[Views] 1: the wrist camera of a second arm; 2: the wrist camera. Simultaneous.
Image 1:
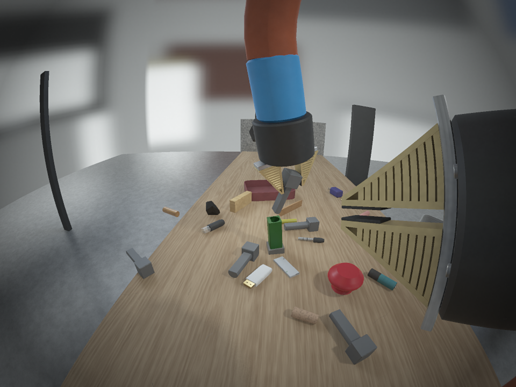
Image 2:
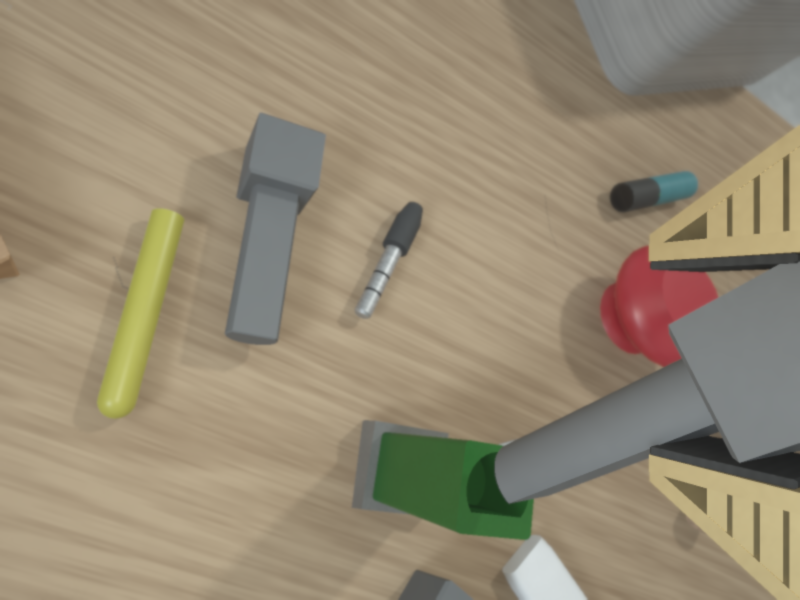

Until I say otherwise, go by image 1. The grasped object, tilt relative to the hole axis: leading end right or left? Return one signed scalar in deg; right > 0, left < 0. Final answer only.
-24

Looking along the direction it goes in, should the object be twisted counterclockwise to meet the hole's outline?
No.

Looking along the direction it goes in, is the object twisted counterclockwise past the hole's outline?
Yes.

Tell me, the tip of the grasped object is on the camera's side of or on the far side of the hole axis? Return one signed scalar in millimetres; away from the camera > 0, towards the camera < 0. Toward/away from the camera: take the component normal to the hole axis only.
3.9

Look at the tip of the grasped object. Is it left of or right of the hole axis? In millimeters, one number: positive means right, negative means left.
3.0

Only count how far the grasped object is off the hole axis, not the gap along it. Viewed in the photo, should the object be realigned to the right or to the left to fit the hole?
Left

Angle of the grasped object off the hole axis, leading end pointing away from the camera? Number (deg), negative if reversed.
4

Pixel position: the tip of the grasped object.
(275, 211)

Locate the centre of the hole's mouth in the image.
(274, 219)

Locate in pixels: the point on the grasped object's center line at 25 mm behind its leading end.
(281, 198)

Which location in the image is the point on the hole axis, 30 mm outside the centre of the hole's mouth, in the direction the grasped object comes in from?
(273, 202)

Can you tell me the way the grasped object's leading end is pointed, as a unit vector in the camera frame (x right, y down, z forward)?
[-0.34, 0.84, 0.43]

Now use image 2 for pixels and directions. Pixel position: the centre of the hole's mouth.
(498, 490)

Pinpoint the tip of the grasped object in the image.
(521, 479)

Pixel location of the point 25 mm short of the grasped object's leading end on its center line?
(611, 441)

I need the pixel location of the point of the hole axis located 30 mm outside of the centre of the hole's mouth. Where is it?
(586, 510)

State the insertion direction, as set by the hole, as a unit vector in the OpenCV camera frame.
[-0.42, 0.17, 0.89]

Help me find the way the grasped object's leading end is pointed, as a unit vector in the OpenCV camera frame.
[-0.55, 0.50, 0.66]

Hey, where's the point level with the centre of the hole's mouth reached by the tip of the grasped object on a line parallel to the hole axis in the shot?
(488, 473)

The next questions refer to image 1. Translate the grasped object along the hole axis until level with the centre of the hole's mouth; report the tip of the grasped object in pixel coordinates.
(275, 218)
